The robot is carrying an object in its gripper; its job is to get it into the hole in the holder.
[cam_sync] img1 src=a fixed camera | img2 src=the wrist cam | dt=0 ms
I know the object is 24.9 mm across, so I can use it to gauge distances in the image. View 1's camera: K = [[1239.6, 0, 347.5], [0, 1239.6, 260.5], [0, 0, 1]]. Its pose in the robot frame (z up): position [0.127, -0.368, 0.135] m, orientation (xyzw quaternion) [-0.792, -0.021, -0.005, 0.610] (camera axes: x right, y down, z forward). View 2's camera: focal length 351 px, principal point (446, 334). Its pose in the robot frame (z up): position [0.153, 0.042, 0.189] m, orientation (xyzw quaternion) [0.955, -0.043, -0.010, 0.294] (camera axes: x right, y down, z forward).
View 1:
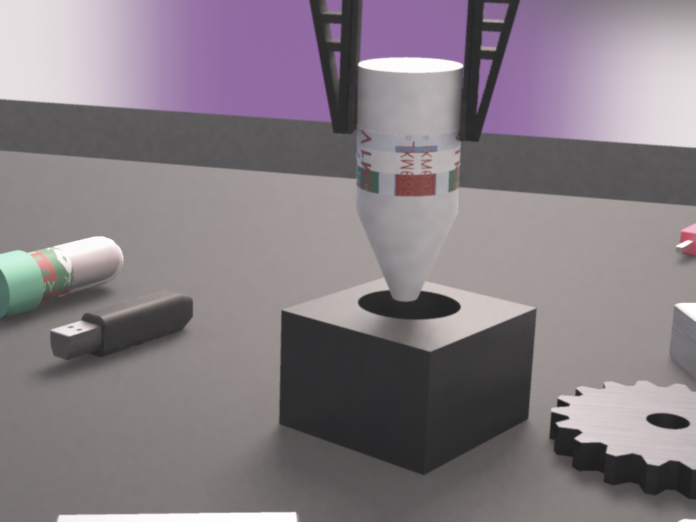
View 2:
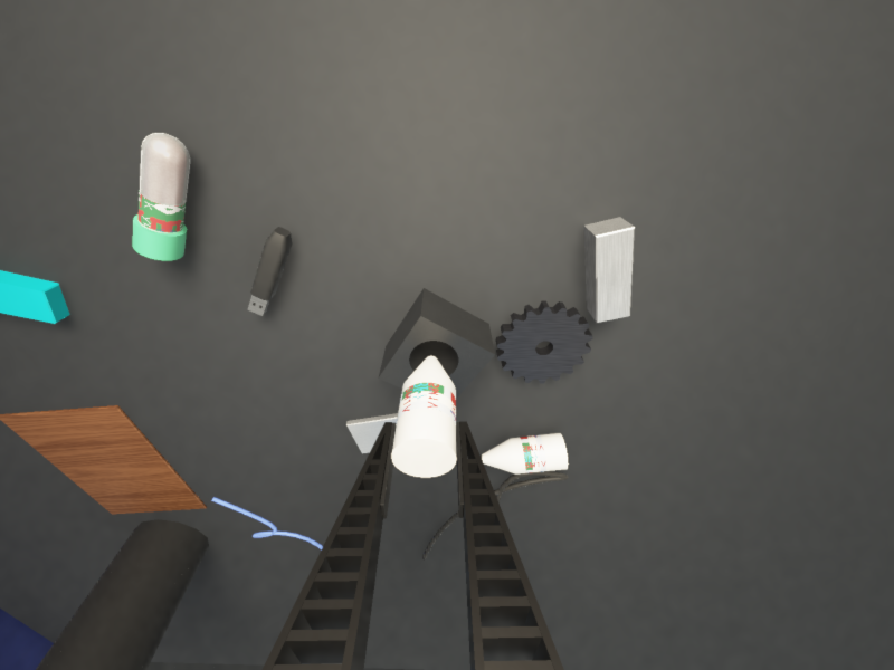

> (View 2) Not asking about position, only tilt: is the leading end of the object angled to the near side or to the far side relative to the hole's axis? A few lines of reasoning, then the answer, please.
If it were straight, the object would be seen about 38° from end-on
It's seen about 41° from end-on
Its tail end leans 41 - 38 = 3° to the far side, so its leading end points to the near side
Answer: near side

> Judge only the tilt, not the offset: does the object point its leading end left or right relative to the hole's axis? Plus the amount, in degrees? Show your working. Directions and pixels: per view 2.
Leading end at (431, 360)
50 mm back along its center line: (425, 441)
If it were straight, that would be at (427, 438)
The difference has a component of 2.3 px left
At about 2.5 px/mm, that's 2.3 / 2.5 = 0.9 mm
Its tail end leans asin(0.9 / 50) = 1° that way, so its leading end points right
Answer: right, 1°

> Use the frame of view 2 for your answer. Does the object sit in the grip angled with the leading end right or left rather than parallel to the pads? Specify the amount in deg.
right, 2°

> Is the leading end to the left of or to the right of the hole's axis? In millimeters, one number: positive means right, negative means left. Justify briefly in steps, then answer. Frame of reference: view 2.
Leading end at (431, 360), hole at (433, 360)
Gap along the axis ≈ 1.3 mm
Pushed straight in, it lands at (431, 359)
Its miss has a component of 2.5 px left
Scale that way ≈ 1.92 px/mm
Offset = 2.5 / 1.92 = 1.3 mm
Answer: -1.3
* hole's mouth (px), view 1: (409, 304)
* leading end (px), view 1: (404, 297)
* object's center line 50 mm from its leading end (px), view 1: (409, 98)
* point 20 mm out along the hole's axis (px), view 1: (413, 226)
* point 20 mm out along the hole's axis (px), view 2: (432, 387)
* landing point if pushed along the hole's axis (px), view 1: (404, 302)
